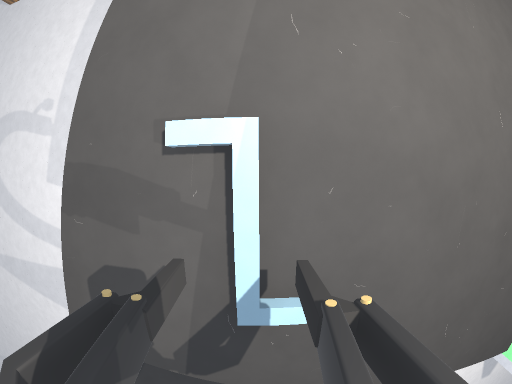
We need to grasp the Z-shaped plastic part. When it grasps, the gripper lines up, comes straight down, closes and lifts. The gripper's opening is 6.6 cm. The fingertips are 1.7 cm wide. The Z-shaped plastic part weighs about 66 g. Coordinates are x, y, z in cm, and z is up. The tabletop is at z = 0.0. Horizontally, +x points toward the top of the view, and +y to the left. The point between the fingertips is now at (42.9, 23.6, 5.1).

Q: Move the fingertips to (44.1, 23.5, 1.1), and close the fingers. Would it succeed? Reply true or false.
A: true
